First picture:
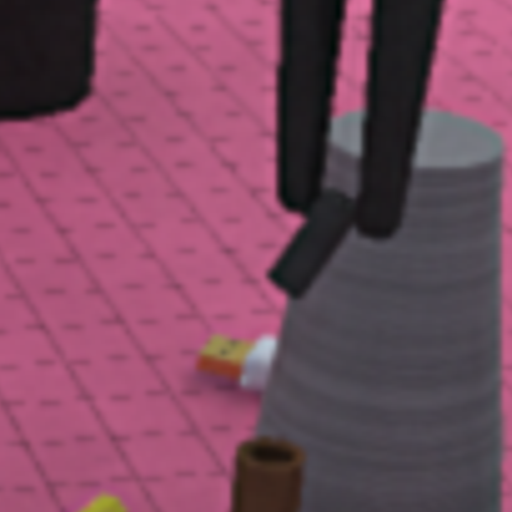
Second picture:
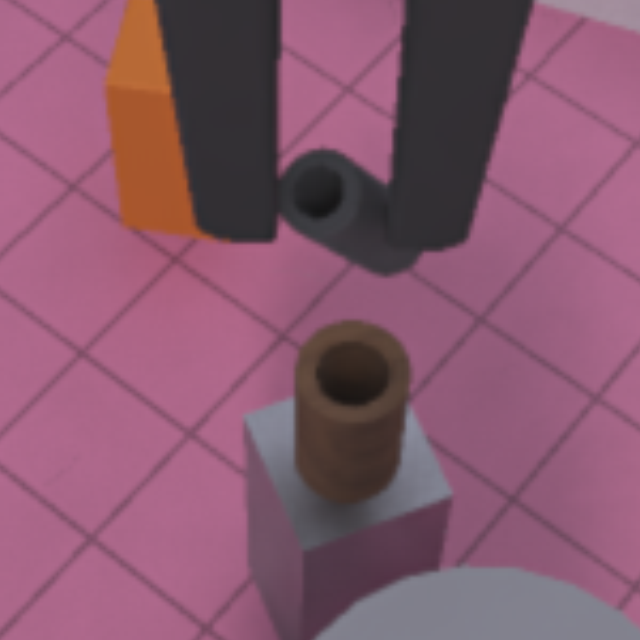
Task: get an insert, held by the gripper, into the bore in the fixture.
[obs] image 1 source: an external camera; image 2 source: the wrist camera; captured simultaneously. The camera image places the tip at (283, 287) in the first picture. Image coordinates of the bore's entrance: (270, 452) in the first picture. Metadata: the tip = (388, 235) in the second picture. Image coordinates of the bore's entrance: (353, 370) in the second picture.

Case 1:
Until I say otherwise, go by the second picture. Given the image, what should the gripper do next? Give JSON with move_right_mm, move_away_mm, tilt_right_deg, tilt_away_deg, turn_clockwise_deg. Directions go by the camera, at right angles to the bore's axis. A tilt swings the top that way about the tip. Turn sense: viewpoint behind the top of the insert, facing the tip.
{"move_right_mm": -2.2, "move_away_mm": 2.3, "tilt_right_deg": 19, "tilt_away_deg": 23, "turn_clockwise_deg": 0}
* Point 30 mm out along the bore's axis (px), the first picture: (286, 289)
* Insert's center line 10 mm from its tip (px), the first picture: (318, 237)
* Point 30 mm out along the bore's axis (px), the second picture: (365, 206)
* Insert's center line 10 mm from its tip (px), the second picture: (350, 212)
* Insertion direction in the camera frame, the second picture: [-0.03, 0.51, 0.86]
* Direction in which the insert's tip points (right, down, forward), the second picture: [0.34, 0.15, 0.93]
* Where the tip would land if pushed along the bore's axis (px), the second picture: (373, 392)
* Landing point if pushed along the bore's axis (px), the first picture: (267, 444)
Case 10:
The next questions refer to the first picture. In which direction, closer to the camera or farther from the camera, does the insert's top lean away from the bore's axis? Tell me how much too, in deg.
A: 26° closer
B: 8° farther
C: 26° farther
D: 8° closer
B
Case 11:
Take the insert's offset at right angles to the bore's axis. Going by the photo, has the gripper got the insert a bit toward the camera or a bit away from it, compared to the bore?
A bit away from the camera, 3 mm.
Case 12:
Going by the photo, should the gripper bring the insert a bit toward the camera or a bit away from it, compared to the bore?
A bit toward the camera, 3 mm.
